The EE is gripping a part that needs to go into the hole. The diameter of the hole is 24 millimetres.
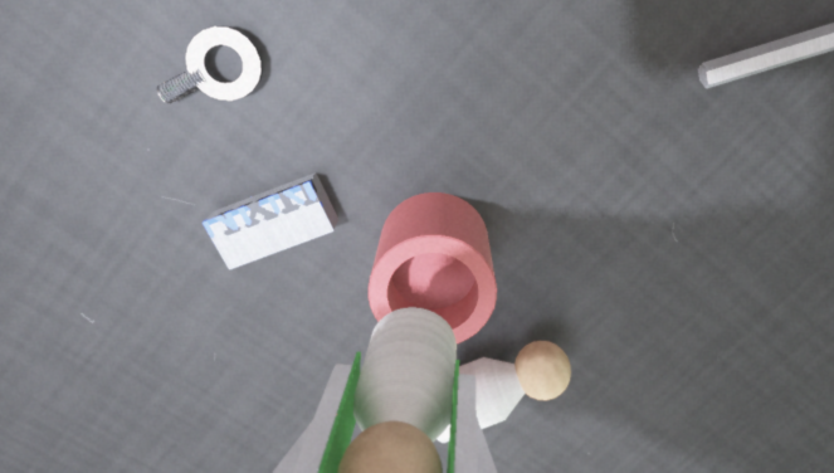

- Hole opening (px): (432, 294)
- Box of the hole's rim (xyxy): [387, 253, 478, 333]
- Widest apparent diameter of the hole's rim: 92 px
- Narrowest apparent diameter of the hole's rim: 80 px
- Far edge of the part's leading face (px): (412, 377)
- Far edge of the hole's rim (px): (430, 333)
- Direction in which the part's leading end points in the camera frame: [0.02, -0.31, 0.95]
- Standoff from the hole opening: 16.9 mm
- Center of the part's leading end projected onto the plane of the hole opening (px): (417, 305)

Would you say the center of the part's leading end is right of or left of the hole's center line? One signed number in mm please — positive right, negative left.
-3.9

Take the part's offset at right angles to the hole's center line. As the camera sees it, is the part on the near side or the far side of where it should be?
the far side

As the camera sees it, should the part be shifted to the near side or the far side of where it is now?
the near side

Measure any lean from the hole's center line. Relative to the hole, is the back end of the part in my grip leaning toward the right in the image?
No

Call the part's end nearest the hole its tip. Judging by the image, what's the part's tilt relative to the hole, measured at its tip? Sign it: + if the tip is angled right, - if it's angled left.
3°
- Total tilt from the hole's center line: 3°
